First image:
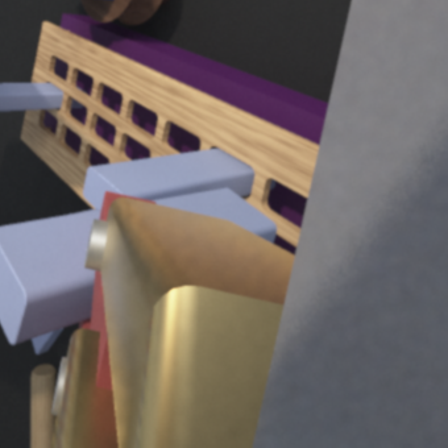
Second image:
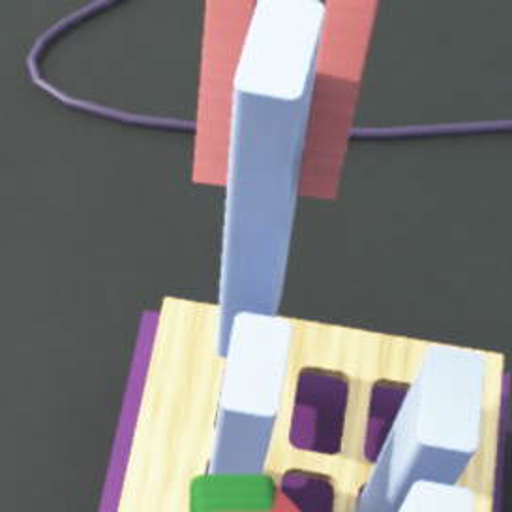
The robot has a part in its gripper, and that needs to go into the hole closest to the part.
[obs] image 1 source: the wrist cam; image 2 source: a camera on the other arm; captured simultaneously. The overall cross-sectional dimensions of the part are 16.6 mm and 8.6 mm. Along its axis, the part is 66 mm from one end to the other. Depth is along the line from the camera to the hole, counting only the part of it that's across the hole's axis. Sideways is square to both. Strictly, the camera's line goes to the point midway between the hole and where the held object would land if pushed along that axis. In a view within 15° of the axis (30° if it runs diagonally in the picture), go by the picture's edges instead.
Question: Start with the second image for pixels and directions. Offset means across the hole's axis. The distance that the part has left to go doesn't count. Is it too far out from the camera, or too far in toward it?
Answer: Too far out from the camera, 1.5 mm.
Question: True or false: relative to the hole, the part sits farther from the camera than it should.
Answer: True
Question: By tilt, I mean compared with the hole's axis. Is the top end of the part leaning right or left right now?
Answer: Left
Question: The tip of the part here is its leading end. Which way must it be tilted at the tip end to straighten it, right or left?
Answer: left
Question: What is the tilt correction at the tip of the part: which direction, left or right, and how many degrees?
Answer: Left, 2°
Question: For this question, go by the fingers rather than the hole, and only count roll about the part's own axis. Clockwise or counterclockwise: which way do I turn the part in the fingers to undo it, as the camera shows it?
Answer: counterclockwise
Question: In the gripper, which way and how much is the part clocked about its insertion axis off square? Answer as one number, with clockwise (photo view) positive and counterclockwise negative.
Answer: 5°
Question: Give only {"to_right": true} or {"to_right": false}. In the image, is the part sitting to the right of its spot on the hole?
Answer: {"to_right": false}
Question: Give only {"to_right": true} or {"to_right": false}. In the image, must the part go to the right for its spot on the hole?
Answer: {"to_right": true}
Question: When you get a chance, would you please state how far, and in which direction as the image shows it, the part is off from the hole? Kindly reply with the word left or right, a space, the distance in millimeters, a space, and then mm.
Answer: left 2.1 mm
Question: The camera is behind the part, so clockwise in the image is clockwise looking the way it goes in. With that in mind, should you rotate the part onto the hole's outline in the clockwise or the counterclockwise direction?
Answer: Rotate it in the counterclockwise direction.
